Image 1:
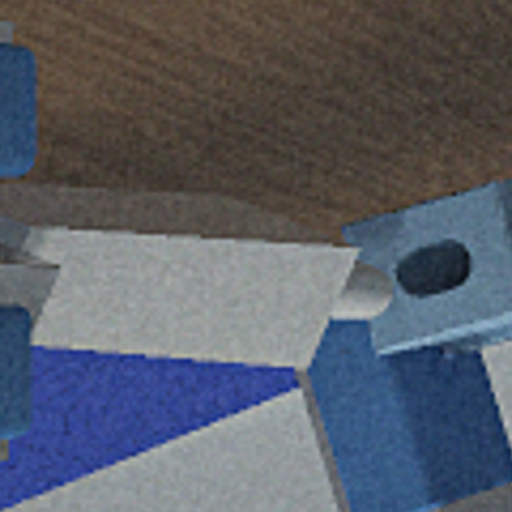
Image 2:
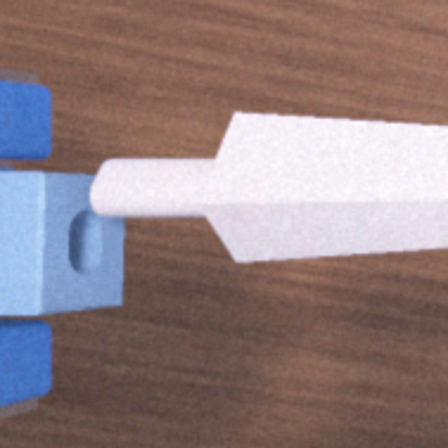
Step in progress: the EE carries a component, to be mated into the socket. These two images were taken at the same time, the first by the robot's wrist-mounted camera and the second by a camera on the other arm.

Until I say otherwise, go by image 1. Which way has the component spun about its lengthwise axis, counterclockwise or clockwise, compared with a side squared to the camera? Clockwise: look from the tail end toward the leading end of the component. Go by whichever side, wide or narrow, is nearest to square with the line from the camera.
clockwise
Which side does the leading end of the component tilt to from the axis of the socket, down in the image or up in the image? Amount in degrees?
down, 7 deg
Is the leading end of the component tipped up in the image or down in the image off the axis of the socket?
down
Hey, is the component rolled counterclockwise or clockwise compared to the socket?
clockwise
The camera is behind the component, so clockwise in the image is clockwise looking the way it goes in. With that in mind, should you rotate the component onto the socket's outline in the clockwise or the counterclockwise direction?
Rotate it in the counterclockwise direction.
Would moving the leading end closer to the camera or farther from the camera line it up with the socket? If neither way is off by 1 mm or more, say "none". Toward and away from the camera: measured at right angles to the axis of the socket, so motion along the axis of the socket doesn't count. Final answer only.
closer
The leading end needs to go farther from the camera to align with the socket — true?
no
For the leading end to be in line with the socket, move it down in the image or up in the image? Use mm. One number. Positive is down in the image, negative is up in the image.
-1
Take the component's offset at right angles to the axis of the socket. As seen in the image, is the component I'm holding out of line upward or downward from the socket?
downward
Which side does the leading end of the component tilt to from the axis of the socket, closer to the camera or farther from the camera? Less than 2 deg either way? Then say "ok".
ok
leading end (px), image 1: (358, 288)
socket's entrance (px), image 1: (433, 268)
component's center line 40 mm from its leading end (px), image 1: (51, 266)
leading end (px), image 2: (106, 187)
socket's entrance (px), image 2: (85, 242)
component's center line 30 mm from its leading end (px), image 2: (374, 187)
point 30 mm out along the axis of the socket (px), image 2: (341, 242)
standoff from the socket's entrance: 2 mm
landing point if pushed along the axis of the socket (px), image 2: (87, 187)
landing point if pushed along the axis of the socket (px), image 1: (371, 286)
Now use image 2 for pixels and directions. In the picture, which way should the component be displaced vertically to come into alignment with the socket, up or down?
Down
